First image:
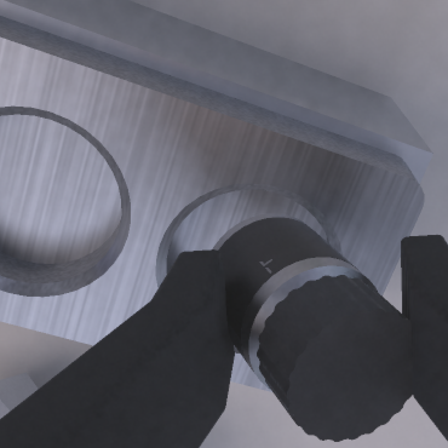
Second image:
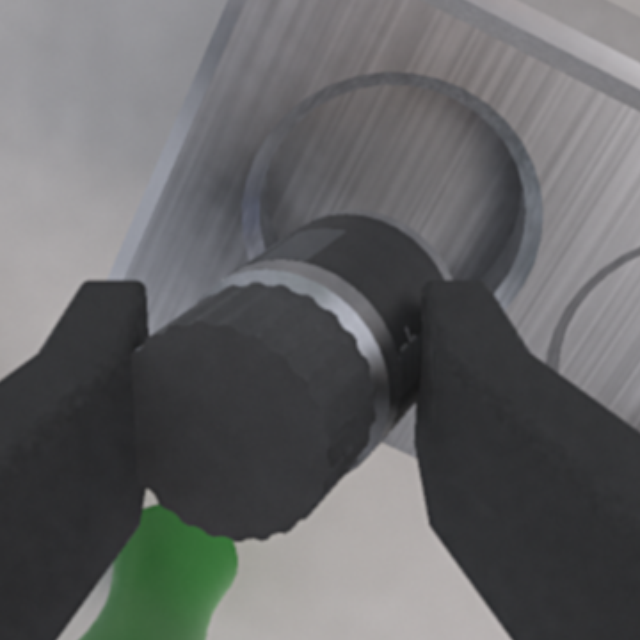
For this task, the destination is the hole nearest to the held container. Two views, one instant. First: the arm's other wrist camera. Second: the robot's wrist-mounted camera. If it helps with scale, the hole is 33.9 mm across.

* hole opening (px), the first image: (250, 273)
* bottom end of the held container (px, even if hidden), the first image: (260, 270)
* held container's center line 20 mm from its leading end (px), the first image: (304, 318)
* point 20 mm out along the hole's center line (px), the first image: (254, 320)
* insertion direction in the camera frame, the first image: [-0.10, -0.48, 0.87]
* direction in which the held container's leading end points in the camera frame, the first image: [-0.42, -0.46, 0.79]
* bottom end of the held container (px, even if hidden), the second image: (368, 303)
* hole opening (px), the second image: (390, 223)
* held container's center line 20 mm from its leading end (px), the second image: (301, 362)
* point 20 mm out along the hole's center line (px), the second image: (385, 282)
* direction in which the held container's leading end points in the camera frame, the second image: [0.41, -0.39, 0.83]
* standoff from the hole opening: 12.1 mm
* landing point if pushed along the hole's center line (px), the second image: (372, 266)
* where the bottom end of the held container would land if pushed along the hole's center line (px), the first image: (258, 245)
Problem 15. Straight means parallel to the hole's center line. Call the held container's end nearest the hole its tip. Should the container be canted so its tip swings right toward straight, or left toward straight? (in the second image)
Left
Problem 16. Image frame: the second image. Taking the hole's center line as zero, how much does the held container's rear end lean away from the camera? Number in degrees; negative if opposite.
-1.4
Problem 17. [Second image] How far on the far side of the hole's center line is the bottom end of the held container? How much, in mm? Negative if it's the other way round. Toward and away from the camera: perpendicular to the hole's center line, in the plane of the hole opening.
6.0
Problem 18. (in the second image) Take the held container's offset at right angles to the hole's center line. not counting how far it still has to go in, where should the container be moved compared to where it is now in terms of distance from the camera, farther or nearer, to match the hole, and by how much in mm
nearer, 6.0 mm
